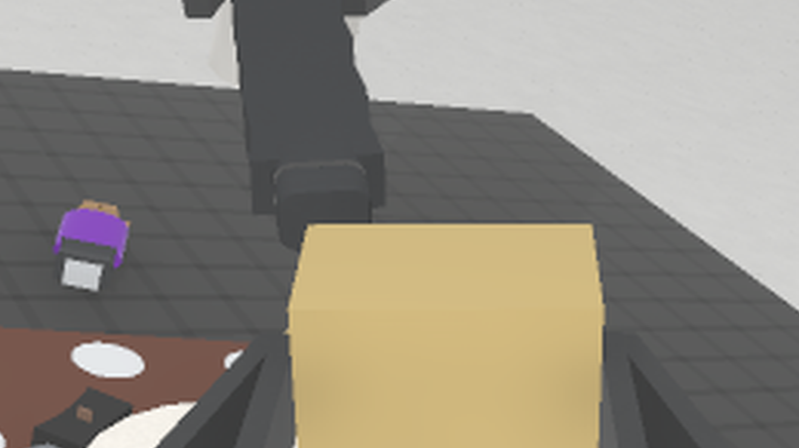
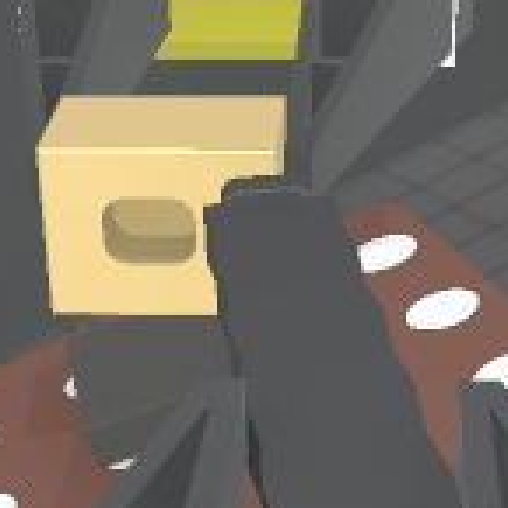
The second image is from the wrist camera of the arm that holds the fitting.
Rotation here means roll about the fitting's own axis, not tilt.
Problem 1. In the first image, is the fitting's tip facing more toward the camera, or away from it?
toward
